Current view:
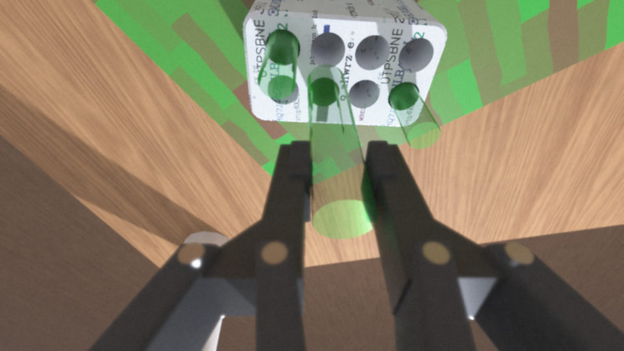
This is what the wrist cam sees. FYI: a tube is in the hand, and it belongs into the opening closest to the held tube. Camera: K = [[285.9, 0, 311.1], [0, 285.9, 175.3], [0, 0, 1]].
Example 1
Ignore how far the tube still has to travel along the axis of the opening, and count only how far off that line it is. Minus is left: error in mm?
-2.8 mm
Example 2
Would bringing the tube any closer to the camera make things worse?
Yes
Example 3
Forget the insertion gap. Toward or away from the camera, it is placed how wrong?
Too much toward the camera
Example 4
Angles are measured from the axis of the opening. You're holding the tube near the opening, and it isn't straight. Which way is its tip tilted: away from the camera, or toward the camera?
toward
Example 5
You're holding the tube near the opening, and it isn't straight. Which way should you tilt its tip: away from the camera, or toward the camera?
away
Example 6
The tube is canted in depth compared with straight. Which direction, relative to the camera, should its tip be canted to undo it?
Away from the camera
